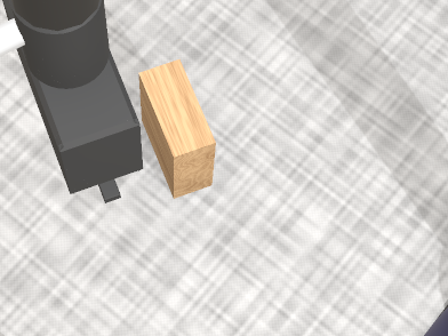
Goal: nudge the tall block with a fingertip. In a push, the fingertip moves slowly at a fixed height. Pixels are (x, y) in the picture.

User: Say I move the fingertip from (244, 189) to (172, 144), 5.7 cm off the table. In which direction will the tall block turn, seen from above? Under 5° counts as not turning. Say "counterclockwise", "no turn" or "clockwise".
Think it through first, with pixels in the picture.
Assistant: In the picture, it goes mostly left.
The center of mass is at (176, 131). Projected to the push's height, it's at (176, 116).
The push's line passes below the center of mass.
Pushing left, below the center of mass, turns it clockwise.
Answer: clockwise
